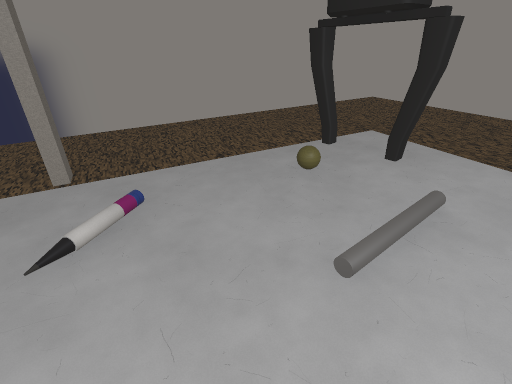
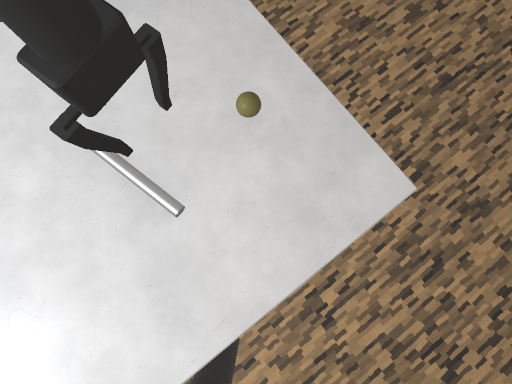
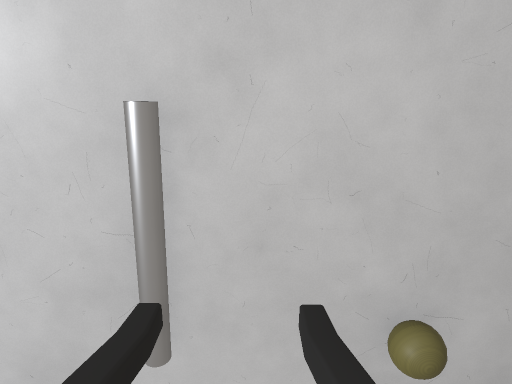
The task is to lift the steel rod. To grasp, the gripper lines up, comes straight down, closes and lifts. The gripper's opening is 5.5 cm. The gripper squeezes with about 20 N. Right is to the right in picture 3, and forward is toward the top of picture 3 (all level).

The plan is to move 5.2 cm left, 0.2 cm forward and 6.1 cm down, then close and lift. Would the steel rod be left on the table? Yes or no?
No

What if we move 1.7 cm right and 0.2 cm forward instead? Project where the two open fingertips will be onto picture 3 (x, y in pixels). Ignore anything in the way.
(203, 312) and (341, 314)

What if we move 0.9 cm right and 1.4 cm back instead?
(186, 345) and (319, 347)

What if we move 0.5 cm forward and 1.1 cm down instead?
(168, 288) and (296, 289)

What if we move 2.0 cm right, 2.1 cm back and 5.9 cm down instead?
(226, 283) and (320, 284)

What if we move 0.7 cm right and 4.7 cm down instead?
(200, 260) and (302, 261)

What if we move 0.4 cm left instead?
(152, 315) and (289, 317)

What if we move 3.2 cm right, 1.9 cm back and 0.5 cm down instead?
(243, 346) and (371, 347)
